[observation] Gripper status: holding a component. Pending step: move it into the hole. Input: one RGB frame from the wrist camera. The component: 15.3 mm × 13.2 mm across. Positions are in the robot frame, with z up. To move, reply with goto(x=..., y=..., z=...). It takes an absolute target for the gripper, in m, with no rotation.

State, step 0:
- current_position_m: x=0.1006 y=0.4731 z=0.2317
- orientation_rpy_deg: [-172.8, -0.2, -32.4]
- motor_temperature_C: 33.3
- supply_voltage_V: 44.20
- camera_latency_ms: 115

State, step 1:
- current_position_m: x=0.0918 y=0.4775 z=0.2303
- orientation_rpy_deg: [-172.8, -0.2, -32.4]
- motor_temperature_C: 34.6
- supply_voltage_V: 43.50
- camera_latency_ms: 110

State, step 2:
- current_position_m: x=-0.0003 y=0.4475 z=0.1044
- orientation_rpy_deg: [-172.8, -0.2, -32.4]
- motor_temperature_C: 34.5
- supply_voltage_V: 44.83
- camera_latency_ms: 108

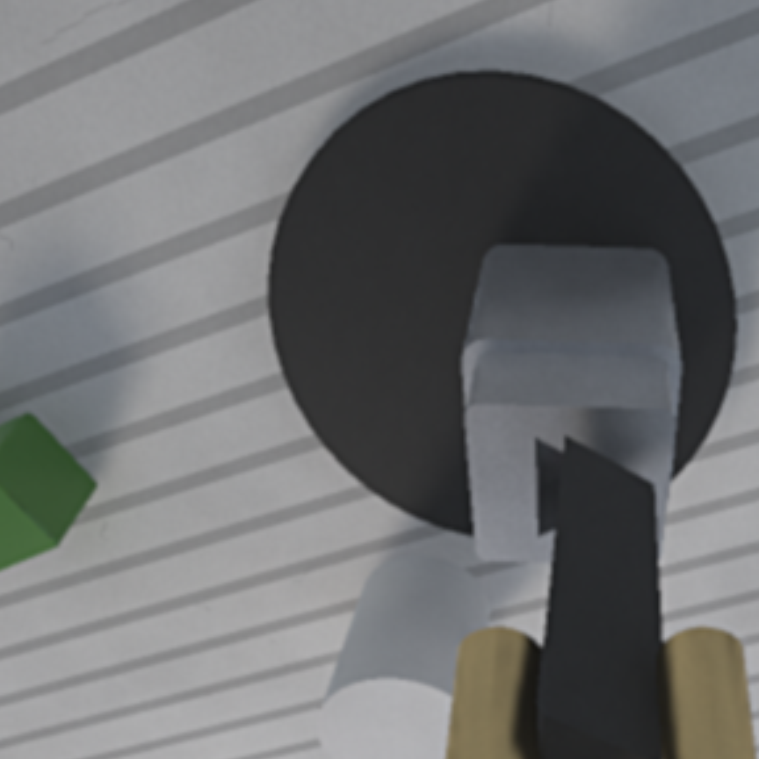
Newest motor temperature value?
34.5 C
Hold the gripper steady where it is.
goto(x=-0.0003, y=0.4475, z=0.1044)
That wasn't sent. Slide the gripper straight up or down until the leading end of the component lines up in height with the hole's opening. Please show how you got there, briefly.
Now at x=-0.0003 y=0.4475 z=0.1044
Move by x=0.0000 y=0.0000 z=-0.0026
x: -0.0003 + 0.0000 = -0.0003
y: 0.4475 + 0.0000 = 0.4475
z: 0.1044 - 0.0026 = 0.1018
Answer: goto(x=-0.0003, y=0.4475, z=0.1018)
